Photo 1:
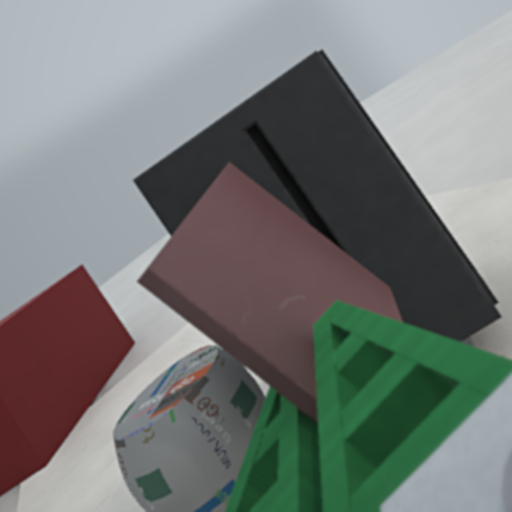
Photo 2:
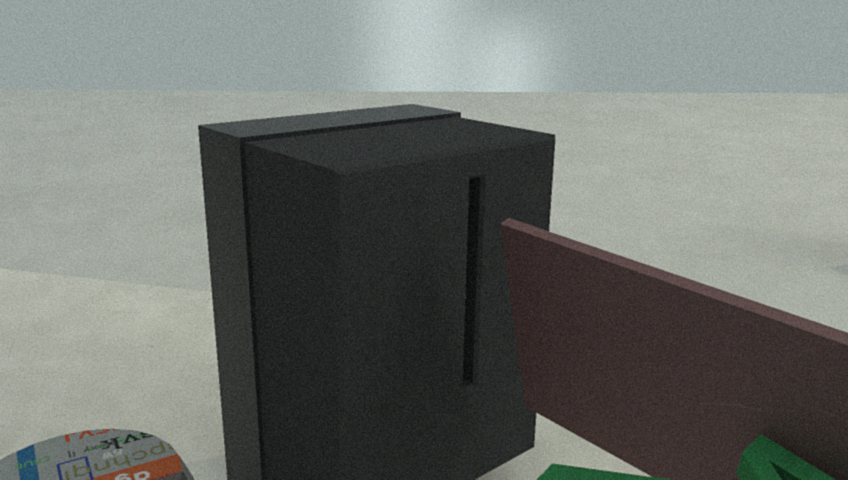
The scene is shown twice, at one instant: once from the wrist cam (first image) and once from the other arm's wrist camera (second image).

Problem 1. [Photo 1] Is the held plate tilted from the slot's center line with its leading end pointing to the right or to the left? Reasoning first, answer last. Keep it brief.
Leading end at x=306, y=228
50 mm back along its center line: x=306, y=352
If it were straight, that would be at x=279, y=346
The difference has a component of 27.3 px to the right
At about 8.15 px/mm, that's 27.3 / 8.15 = 3.3 mm
Its back end leans asin(3.3 / 50) = 4° that way, so its leading end points to the left
Final answer: Left
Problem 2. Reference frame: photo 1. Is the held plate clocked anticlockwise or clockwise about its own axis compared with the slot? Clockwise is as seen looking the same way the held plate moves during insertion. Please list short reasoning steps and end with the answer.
Across its leading end, its midline runs from x=226, y=165 to x=386, y=291
Matched to the slot, that would run from x=247, y=145 to x=364, y=310
So it's rolled about 17° anticlockwise
Final answer: Anticlockwise
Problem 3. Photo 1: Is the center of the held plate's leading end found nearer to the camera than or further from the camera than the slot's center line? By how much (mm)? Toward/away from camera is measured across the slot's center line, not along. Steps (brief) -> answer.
Photo 1: leading end at x=306, y=228, slot at x=303, y=204
Photo 2: leading end at x=516, y=319, slot at x=473, y=287
Let g be the gap along the axis, d the offset away from photo 1's camera, and s the offset to the right in photo 1
s ≈ 2.0 mm
In photo 1 it looks 4.7 mm out along the axis: 0.25 g + 0.97 d - 0.03 s = 4.7
In photo 2 it looks 9.8 mm out along the axis: 0.75 g - 0.22 d + 0.62 s = 9.8
Solving: g = 11.9 mm, d = 1.8 mm
Final answer: Further, 1.8 mm
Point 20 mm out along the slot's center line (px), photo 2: x=550, y=319
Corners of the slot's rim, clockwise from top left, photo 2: x=471, y=179, x=483, y=177, x=475, y=384, x=464, y=389
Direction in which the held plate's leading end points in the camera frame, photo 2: [-0.69, -0.28, 0.67]
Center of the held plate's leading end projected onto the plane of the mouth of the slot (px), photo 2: x=472, y=300
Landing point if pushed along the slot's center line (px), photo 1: x=309, y=213
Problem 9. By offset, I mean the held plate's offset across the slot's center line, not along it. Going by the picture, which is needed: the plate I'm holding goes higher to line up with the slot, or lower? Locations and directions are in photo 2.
higher
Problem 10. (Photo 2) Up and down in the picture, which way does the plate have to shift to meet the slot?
Up
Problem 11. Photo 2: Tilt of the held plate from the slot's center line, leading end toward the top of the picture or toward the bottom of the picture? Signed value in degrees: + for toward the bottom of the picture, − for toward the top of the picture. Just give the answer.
-1
